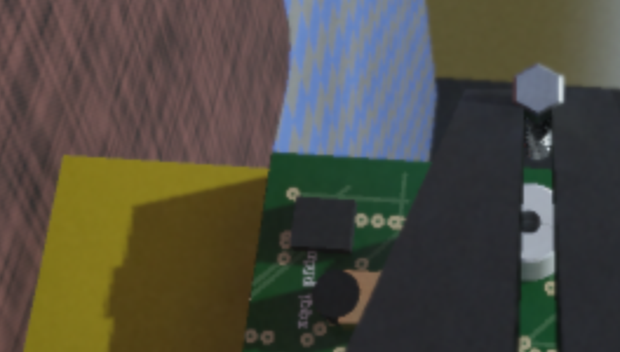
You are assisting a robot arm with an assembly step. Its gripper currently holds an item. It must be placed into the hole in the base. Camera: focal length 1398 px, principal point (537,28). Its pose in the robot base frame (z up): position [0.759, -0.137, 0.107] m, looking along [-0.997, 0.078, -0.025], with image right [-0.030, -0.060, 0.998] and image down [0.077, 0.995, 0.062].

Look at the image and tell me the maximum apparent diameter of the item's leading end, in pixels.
28

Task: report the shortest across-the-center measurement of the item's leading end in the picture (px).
26

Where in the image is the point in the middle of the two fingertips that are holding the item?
(537,116)

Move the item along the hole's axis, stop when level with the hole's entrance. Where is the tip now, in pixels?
(537,237)

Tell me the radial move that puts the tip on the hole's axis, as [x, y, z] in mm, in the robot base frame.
[-0.9, -1.8, -1.3]

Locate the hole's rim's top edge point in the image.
(528,210)

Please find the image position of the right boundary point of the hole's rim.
(541,222)

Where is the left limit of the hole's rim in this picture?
(516,222)

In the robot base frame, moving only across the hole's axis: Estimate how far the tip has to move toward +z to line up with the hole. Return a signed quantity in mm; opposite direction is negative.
-1.3

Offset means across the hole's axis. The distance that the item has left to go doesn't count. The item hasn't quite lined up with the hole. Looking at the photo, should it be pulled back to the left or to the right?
It should be pulled back to the left.

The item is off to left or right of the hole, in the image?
Right

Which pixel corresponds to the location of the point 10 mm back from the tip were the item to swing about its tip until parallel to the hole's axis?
(537,117)

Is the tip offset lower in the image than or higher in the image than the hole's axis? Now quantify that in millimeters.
2.1 mm lower

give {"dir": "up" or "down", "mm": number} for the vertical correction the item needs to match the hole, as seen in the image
{"dir": "up", "mm": 2.1}

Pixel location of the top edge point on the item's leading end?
(537,133)

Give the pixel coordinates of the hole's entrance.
(528,222)

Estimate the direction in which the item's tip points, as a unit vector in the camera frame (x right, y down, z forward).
[0.00, 0.37, 0.93]

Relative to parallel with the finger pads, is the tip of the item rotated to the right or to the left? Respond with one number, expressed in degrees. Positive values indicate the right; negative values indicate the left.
0

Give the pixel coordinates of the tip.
(537,147)
